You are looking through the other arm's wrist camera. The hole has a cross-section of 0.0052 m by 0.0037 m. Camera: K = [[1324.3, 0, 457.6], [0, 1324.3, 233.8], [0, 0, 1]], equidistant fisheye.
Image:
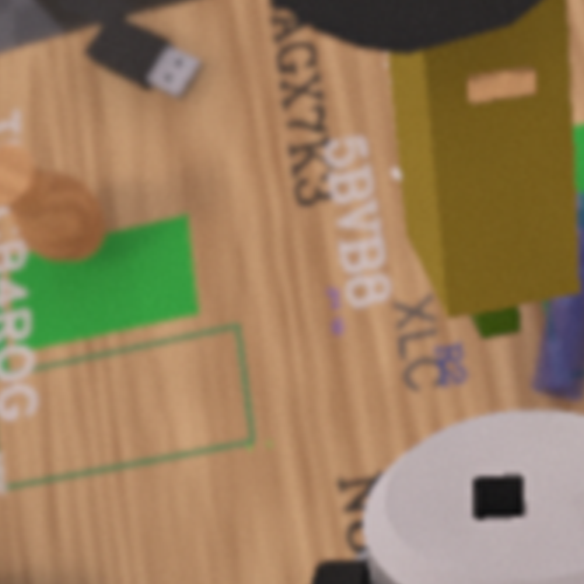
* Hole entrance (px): (498, 496)
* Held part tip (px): (493, 322)
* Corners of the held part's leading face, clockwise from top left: (465, 311), (504, 304), (521, 333), (481, 340)
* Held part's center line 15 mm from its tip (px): (479, 133)
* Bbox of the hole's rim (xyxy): [475, 475, 523, 518]
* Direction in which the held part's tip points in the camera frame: [0.08, 0.89, 0.44]
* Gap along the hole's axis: 15.4 mm
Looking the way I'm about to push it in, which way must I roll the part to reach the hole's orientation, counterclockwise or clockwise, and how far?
Clockwise, 14°.
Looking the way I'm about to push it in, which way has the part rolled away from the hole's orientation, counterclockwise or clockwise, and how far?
Counterclockwise, 14°.
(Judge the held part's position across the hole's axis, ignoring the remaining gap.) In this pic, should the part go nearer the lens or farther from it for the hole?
Nearer
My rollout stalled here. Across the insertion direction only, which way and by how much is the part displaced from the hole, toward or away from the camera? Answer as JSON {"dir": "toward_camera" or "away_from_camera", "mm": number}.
{"dir": "away_from_camera", "mm": 1.1}
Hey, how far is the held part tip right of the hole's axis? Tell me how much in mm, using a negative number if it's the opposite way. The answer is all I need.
+0.6
